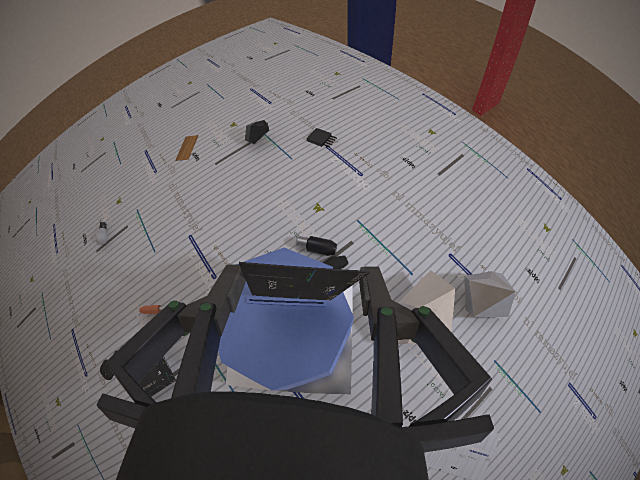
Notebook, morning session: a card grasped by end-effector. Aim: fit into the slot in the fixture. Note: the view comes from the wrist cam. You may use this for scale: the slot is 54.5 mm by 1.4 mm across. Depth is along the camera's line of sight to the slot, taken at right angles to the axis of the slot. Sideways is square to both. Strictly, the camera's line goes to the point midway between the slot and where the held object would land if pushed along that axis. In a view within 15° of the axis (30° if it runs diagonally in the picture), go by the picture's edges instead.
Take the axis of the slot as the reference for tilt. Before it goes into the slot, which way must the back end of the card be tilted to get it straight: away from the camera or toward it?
The back end must be tilted 14° away from the camera.
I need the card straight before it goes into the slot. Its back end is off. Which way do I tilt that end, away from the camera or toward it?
Away from the camera.
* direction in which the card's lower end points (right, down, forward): [-0.16, 0.33, 0.93]
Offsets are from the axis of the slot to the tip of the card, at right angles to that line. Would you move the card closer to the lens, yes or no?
No
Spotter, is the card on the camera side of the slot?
Yes
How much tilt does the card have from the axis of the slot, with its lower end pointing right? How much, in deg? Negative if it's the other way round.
-6
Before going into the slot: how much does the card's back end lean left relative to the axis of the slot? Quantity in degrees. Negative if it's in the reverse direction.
-6
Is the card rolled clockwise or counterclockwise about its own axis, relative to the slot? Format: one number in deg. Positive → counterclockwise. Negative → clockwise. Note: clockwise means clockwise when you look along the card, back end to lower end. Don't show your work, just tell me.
+1
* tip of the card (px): [291, 297]
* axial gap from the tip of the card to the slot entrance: 9.8 mm
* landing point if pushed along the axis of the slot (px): [293, 301]
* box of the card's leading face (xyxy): [254, 294, 328, 300]
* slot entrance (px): [285, 301]
